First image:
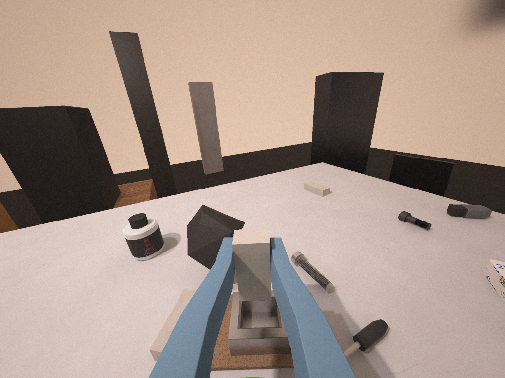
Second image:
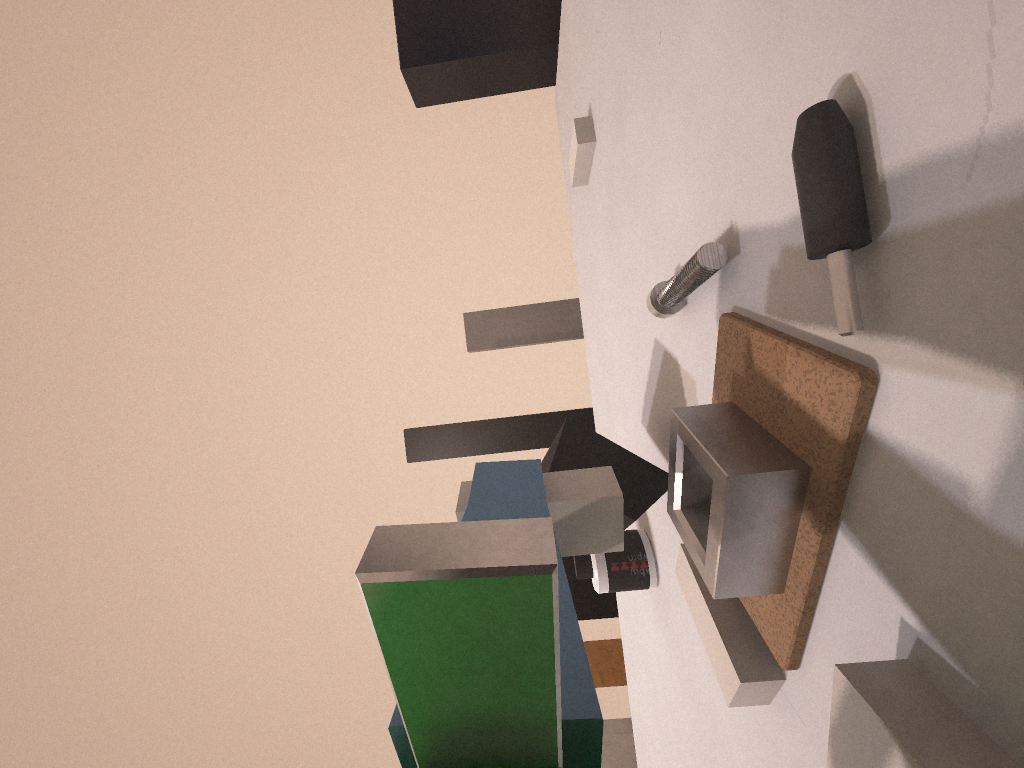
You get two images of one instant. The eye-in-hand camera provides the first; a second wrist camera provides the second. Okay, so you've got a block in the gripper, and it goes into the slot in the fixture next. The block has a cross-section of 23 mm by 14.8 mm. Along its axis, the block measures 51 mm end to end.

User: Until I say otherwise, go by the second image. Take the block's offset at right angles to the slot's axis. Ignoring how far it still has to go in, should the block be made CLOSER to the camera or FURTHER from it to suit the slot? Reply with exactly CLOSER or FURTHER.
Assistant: CLOSER

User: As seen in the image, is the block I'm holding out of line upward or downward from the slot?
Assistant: downward
